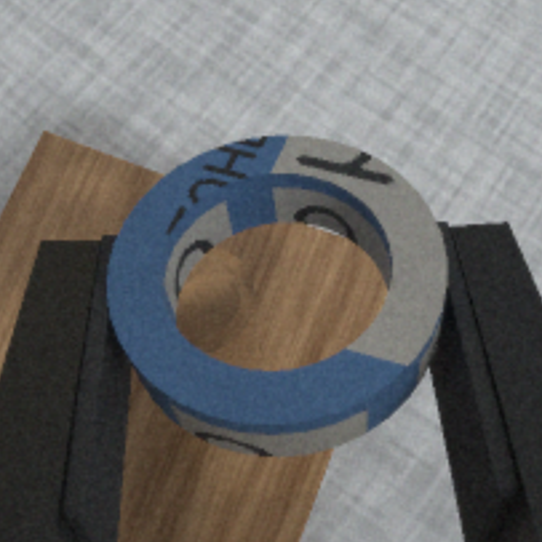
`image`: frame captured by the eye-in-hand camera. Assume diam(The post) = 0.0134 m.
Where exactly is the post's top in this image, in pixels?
(196, 294)

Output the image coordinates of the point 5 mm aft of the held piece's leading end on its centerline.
(278, 286)

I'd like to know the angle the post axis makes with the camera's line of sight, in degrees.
15°

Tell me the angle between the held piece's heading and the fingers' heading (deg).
78°

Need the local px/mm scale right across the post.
8.6

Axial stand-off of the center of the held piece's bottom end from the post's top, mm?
Unclear when looking along the axis: roughly 3 to 14 mm. A look from the side would help.

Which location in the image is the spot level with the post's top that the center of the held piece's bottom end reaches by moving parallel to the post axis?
(281, 323)

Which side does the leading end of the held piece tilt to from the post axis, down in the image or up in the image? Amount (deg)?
down, 16°

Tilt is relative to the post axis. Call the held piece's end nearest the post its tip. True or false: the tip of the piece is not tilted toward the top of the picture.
True

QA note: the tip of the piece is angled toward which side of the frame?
Right

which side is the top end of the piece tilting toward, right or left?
left

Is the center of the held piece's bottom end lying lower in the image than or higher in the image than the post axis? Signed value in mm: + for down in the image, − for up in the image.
3.4

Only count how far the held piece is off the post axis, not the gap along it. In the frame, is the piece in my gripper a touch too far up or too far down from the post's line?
down

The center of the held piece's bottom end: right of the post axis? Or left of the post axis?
right

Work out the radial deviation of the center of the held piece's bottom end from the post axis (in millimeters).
10.3 mm
